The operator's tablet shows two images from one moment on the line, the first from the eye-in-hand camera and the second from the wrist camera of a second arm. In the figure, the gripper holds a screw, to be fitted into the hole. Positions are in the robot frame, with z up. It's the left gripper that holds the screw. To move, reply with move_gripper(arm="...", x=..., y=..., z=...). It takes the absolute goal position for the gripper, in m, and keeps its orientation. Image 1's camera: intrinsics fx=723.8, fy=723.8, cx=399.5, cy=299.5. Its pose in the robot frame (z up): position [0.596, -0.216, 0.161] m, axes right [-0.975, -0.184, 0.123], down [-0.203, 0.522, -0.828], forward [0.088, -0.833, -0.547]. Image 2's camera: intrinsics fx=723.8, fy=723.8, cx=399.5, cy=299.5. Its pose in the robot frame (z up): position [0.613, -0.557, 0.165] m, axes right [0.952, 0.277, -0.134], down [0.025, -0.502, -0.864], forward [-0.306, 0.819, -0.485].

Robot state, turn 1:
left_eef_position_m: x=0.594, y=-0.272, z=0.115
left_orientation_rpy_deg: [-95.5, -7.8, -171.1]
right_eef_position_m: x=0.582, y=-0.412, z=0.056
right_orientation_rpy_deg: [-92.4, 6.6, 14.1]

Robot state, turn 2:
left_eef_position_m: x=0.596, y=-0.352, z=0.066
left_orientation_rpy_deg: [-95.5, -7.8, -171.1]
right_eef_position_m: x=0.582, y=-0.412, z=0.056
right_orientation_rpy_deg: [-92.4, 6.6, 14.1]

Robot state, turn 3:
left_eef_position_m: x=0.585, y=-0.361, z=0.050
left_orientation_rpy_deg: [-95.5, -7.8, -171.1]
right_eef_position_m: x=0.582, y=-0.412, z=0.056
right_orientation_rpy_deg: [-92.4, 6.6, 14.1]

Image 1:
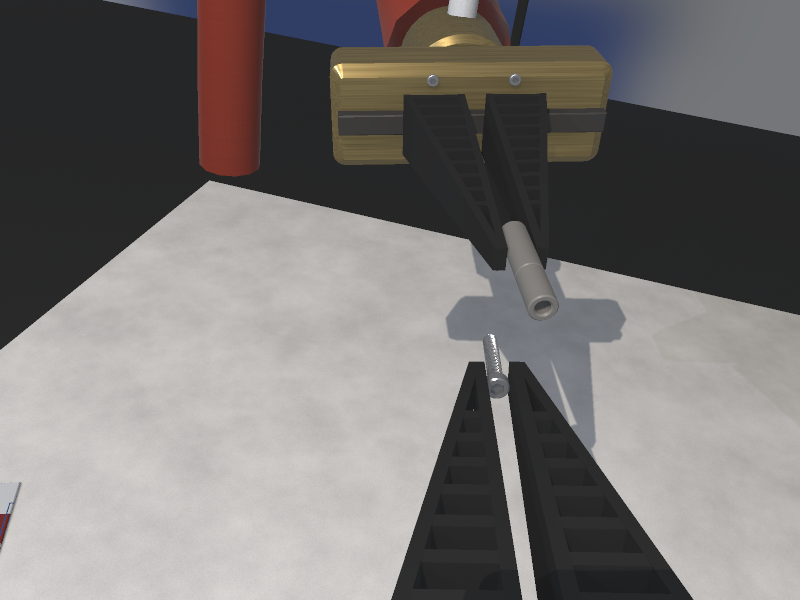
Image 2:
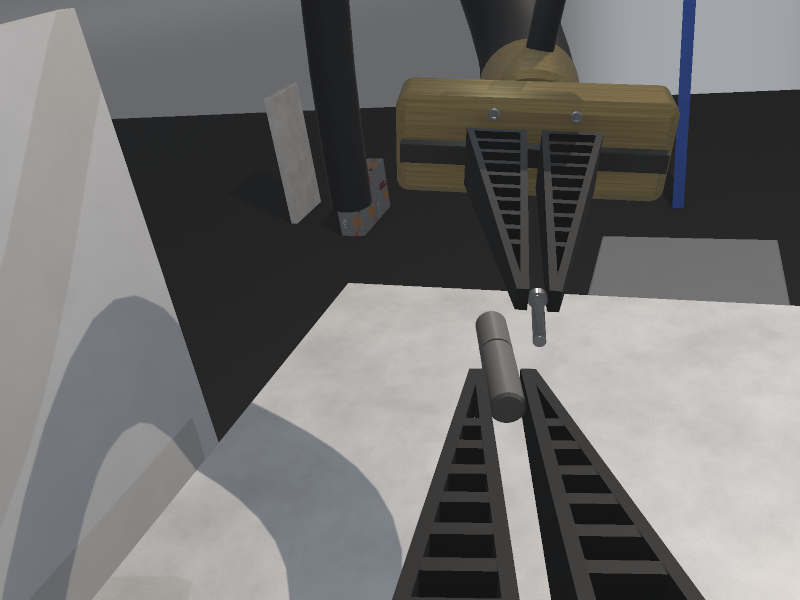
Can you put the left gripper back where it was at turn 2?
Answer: move_gripper(arm="left", x=0.596, y=-0.352, z=0.066)
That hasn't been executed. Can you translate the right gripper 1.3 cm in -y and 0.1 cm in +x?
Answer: move_gripper(arm="right", x=0.583, y=-0.425, z=0.056)
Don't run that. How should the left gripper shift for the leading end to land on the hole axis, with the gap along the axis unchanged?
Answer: move_gripper(arm="left", x=0.572, y=-0.364, z=0.059)
